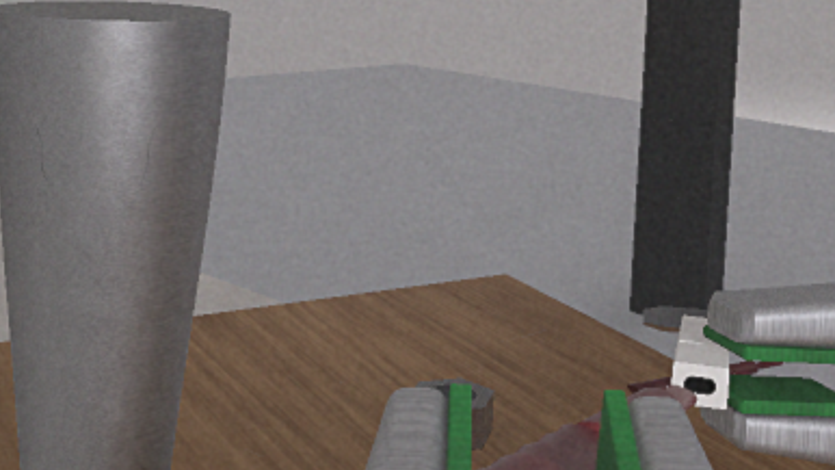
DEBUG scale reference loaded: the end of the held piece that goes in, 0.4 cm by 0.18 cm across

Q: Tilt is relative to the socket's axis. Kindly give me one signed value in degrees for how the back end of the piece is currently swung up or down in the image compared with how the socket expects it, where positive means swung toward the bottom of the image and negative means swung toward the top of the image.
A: -5°

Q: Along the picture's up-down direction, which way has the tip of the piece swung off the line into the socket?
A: Downward

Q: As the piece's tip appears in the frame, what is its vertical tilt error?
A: Tip tilted down

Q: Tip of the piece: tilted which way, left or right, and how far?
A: 10° to the right

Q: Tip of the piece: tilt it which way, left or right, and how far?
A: 10° to the left

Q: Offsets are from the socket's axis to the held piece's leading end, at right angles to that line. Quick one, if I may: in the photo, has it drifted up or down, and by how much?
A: Up, 1 mm

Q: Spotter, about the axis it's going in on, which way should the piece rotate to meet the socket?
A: Counterclockwise

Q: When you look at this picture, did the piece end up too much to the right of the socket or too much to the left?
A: left
